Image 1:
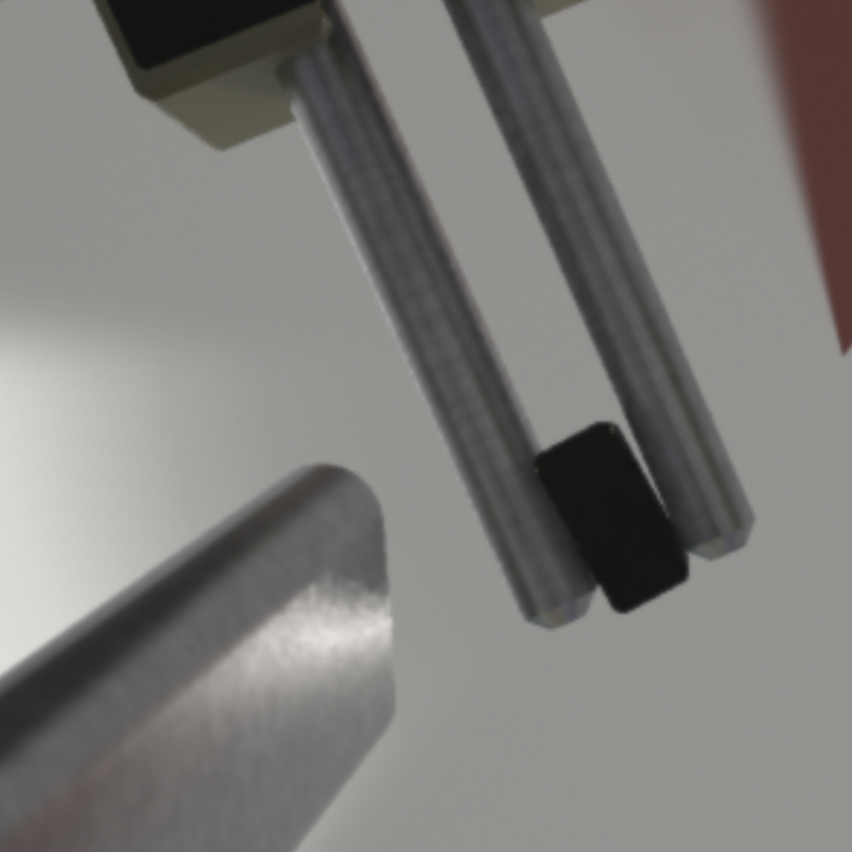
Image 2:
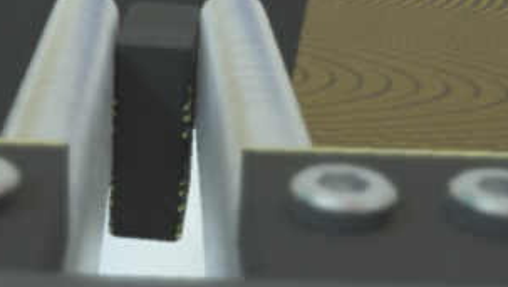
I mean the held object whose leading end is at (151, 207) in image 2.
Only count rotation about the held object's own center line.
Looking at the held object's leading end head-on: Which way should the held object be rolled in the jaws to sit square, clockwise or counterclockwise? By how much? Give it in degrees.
Clockwise, 5 degrees
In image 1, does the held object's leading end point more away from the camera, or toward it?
Toward
